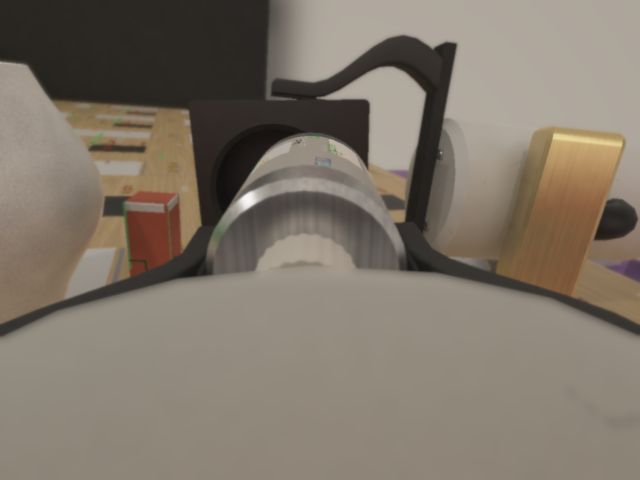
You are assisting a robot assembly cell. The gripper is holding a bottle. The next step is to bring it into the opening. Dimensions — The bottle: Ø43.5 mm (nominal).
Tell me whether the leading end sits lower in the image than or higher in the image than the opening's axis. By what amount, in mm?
higher, 1.5 mm
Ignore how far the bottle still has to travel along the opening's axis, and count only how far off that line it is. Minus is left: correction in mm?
-13.5 mm
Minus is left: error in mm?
13.5 mm
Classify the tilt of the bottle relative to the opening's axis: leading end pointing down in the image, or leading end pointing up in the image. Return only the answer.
up
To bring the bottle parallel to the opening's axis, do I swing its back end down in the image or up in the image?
up
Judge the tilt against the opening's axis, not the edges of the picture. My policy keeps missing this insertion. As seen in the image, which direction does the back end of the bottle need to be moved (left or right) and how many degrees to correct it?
Right, 5 degrees
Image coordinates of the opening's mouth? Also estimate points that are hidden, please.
(275, 190)
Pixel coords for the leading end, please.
(311, 192)
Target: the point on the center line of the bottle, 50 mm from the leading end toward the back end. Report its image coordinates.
(308, 250)
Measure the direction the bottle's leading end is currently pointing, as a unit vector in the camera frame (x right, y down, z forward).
[0.00, -0.40, 0.92]
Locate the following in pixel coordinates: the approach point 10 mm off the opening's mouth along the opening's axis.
(274, 195)
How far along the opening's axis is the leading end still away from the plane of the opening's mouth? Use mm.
Unclear from nearly end-on: roughly 2 to 18 mm. A side view would help.
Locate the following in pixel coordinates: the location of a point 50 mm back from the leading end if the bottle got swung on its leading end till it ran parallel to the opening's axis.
(324, 229)
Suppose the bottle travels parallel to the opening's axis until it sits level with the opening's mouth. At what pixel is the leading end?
(309, 186)
